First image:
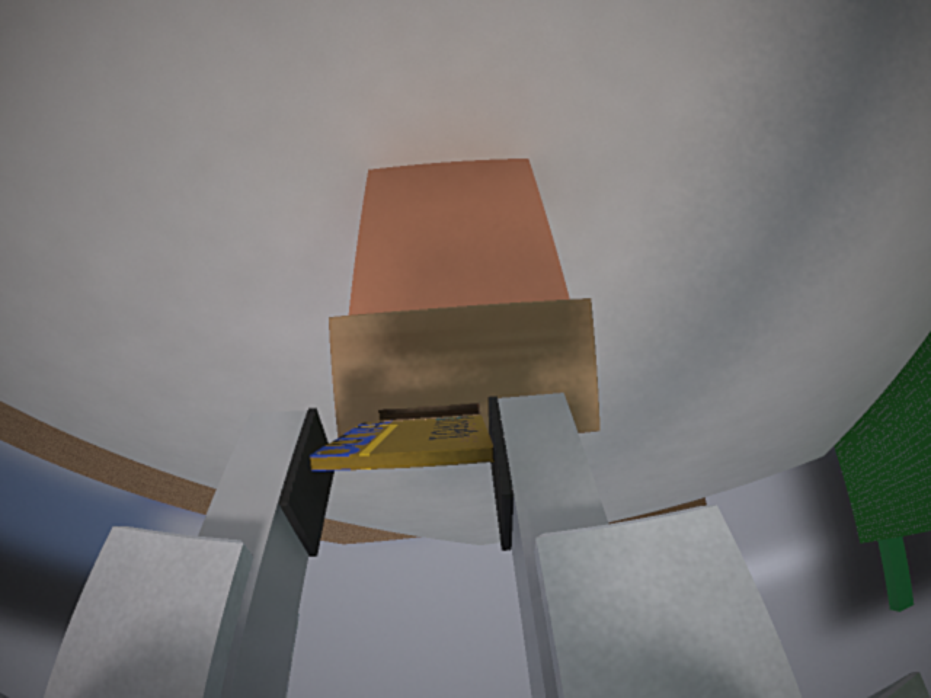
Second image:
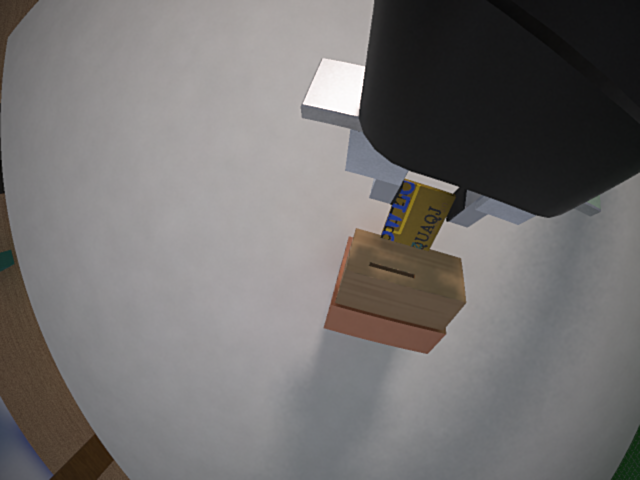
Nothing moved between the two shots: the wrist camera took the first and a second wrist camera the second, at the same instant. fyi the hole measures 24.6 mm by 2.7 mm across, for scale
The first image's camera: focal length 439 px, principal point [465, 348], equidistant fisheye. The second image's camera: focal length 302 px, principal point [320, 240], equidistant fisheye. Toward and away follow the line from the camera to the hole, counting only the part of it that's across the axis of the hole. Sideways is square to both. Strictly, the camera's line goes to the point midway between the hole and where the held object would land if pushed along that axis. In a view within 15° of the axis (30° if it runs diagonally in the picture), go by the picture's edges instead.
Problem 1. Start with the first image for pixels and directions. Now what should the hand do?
It's lined up and straight, so slide it straight in.
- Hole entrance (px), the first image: [428, 412]
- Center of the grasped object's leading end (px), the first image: [421, 424]
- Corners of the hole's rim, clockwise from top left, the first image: [378, 410], [478, 403], [479, 414], [379, 421]
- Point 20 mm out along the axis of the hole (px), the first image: [421, 425]
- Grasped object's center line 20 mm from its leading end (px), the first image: [409, 443]
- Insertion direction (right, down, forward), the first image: [-0.01, 0.02, 1.00]
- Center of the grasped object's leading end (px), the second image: [404, 243]
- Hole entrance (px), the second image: [392, 270]
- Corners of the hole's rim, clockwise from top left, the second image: [369, 261], [414, 274], [414, 278], [369, 265]
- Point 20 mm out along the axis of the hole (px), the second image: [405, 242]
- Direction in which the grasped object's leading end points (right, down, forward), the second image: [-0.14, 0.72, 0.68]
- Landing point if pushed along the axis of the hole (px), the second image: [392, 270]
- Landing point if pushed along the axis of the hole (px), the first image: [428, 412]
